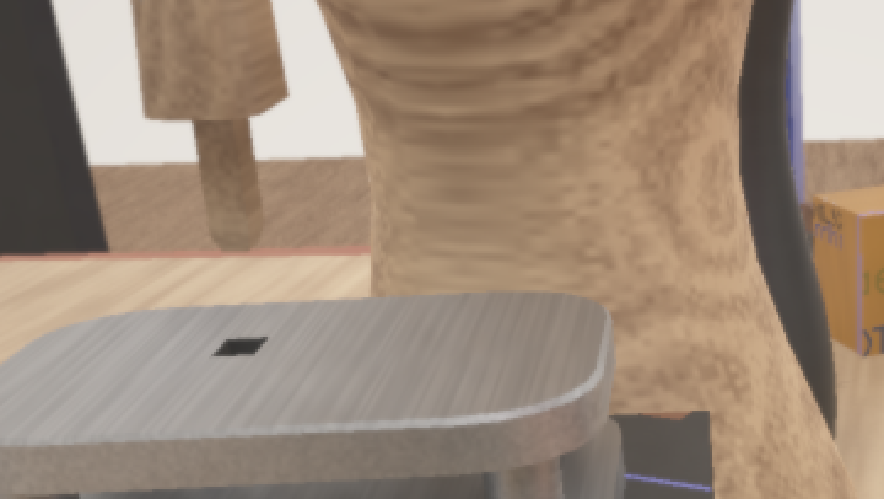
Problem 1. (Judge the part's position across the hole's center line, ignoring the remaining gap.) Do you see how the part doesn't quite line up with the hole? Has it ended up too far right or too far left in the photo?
It's ended up too far right.
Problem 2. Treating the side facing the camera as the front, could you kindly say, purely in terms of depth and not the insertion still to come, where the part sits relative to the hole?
In front of it
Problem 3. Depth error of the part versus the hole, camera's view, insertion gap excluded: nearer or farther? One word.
nearer
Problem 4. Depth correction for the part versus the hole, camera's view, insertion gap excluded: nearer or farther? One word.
farther
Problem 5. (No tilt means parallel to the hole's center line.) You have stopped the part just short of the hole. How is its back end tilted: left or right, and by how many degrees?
Right, 2°
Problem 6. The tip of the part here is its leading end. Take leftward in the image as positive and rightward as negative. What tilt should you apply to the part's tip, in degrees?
-2°
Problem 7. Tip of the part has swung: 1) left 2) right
1
